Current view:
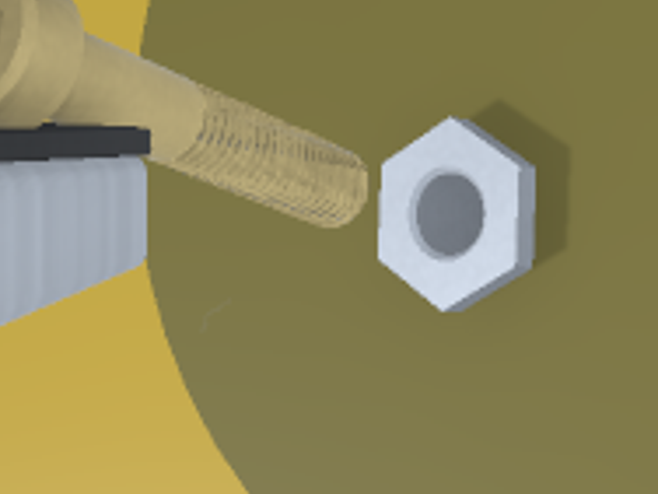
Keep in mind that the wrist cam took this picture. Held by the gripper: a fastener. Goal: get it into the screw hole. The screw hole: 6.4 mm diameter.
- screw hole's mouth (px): [446, 213]
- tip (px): [336, 189]
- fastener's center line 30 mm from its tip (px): [68, 76]
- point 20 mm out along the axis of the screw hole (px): [276, 197]
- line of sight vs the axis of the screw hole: 36°
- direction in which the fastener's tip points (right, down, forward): [0.62, 0.28, 0.73]

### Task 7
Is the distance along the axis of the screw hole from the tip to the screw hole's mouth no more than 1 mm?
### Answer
no
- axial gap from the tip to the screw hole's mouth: 0.0134 m
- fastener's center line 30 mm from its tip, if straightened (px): [25, 157]
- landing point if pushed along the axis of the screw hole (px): [445, 200]

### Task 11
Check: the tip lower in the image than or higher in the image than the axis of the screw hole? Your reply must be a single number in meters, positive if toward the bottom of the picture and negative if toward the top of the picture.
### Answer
-0.0010

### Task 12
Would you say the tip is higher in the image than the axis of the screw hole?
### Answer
yes

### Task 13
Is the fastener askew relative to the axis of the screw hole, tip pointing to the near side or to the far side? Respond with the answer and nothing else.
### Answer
far side

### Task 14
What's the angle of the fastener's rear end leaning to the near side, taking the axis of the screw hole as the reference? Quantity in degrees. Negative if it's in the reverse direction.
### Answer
5

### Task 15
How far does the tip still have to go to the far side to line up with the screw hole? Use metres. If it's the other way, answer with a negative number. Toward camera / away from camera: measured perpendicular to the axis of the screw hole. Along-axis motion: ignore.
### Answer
-0.0001

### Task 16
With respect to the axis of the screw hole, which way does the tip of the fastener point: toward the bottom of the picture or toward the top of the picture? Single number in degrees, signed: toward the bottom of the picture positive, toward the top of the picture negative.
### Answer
10

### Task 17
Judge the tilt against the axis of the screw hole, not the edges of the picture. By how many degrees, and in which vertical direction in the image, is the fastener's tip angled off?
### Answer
10° down
